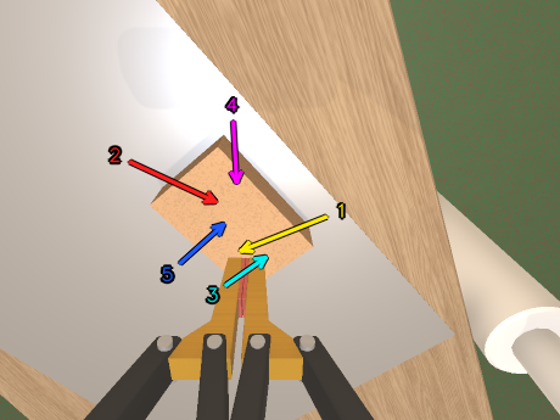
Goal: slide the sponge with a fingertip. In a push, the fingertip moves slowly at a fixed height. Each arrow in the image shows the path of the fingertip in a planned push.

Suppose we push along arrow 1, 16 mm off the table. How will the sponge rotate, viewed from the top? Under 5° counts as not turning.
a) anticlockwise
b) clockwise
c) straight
b
